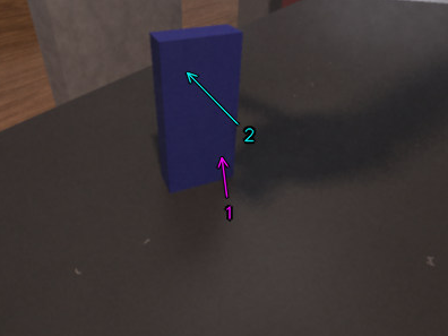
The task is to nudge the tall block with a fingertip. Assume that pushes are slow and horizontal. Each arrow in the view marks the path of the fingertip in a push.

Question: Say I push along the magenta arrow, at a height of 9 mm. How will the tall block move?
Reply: It slides, and turns counterclockwise by about 35° (seen from above).
